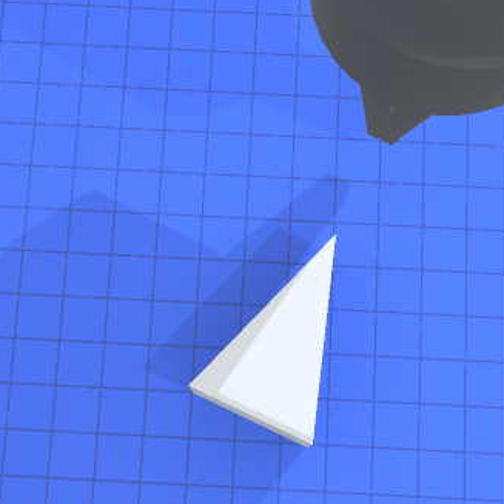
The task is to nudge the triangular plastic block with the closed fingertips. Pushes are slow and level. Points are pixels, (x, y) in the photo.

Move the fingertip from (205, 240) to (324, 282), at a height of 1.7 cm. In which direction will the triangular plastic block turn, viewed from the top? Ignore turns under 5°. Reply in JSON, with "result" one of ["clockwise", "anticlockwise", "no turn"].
{"result": "clockwise"}
